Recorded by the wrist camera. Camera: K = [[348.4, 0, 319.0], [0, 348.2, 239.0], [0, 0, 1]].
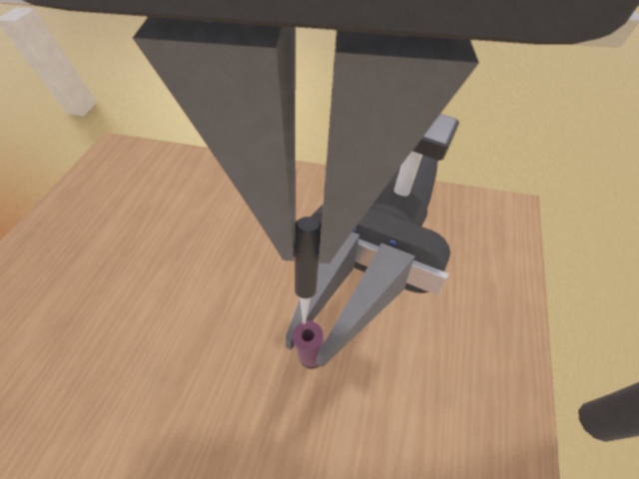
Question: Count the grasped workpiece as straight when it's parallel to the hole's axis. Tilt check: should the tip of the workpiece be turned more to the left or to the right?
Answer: right
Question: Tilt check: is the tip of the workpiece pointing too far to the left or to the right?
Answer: left
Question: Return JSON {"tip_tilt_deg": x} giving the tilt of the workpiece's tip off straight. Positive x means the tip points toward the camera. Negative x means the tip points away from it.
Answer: {"tip_tilt_deg": 7}
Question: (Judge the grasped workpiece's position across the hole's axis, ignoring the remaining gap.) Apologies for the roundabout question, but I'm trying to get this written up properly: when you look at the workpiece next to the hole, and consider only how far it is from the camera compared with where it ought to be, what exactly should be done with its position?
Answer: Move it closer to the camera
